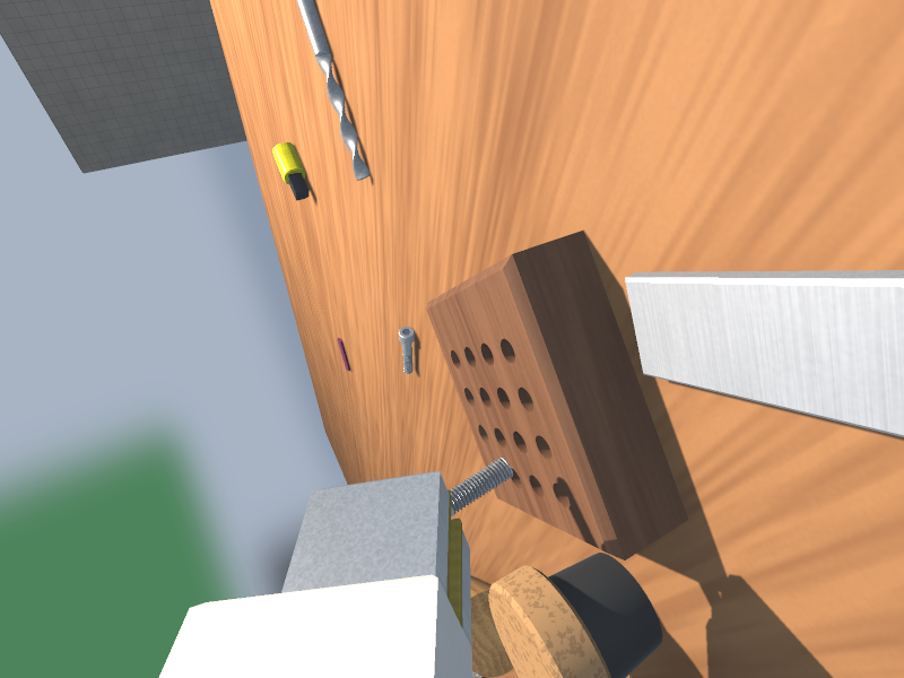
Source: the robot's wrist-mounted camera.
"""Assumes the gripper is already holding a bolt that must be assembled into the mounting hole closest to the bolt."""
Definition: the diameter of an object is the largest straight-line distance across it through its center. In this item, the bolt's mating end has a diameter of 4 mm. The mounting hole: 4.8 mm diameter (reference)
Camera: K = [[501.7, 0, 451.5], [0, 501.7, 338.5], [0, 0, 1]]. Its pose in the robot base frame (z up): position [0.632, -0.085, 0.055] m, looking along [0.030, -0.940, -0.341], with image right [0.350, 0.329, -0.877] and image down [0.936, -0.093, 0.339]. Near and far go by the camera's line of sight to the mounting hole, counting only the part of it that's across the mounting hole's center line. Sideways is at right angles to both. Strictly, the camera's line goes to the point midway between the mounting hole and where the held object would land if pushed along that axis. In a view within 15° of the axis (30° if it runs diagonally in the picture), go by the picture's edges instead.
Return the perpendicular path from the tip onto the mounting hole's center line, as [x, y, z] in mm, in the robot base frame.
[-0.1, 0.0, 0.0]
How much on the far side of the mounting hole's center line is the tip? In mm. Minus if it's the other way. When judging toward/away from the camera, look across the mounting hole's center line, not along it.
0.0
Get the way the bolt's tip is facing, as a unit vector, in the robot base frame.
[-0.12, 0.05, -0.99]
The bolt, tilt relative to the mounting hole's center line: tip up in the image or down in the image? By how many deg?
5° up
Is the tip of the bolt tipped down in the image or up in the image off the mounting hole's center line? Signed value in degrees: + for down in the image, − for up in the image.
-5
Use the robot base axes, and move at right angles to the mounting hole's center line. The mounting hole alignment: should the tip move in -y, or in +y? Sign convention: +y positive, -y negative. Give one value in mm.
0.0
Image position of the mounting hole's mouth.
(543, 447)
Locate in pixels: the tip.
(507, 466)
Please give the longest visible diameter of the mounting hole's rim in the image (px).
27
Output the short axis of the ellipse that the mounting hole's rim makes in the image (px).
11
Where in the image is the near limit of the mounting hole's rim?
(548, 445)
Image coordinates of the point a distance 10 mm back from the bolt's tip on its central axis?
(458, 497)
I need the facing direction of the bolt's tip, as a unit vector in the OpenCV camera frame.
[0.85, -0.45, 0.29]
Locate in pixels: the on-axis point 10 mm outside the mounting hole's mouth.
(496, 471)
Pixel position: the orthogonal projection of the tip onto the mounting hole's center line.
(507, 466)
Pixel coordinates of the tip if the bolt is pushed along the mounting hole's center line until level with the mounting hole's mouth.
(543, 448)
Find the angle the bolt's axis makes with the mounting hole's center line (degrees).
7
